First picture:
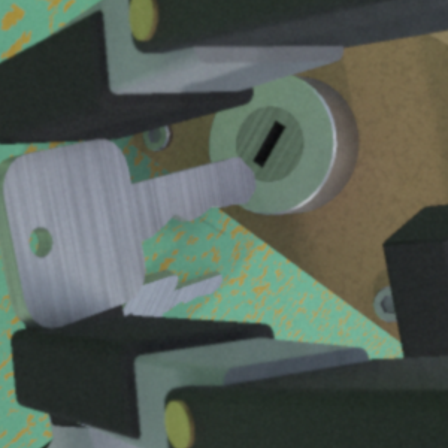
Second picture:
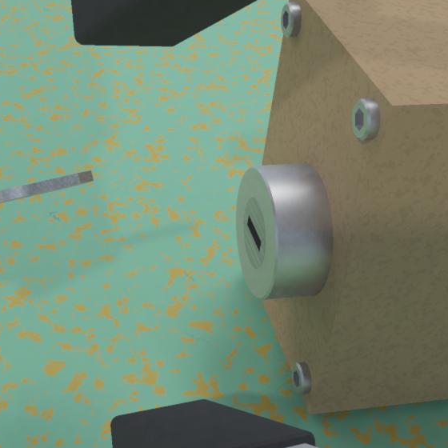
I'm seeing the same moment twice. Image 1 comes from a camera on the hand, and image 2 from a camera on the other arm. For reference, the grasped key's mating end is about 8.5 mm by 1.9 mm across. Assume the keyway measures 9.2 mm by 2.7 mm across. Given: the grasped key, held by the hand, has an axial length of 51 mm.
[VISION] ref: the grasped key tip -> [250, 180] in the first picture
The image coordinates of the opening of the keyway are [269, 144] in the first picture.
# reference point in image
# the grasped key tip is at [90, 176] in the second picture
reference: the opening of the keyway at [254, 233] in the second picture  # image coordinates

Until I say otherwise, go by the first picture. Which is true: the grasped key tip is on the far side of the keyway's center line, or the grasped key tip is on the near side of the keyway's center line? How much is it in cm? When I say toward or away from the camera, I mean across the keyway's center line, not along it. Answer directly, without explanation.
Near side, 1.34 cm
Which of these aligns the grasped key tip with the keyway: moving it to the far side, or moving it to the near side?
Far side
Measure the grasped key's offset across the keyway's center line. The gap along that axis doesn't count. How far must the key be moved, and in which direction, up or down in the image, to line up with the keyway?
6.4 mm up
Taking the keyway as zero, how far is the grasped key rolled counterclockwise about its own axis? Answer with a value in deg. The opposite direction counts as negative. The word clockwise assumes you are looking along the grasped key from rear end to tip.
38
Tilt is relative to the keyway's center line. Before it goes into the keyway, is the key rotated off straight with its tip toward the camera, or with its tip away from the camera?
It's rotated with its tip toward the camera.
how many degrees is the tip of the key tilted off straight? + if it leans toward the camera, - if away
+9°
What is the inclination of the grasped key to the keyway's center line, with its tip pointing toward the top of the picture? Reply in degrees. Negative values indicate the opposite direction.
9
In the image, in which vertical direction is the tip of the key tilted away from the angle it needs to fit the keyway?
Up
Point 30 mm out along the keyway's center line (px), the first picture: [188, 141]
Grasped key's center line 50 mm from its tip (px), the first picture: [15, 247]
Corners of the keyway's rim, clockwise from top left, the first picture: [275, 119], [286, 126], [262, 168], [252, 161]
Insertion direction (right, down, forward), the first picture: [0.58, -0.08, 0.81]
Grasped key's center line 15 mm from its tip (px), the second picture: [11, 194]
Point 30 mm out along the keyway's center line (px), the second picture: [106, 243]
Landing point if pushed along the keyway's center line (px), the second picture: [262, 167]
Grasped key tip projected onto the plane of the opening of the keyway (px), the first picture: [333, 178]
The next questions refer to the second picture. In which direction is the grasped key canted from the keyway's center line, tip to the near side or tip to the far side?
Far side
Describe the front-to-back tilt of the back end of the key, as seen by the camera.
Leaning toward the camera
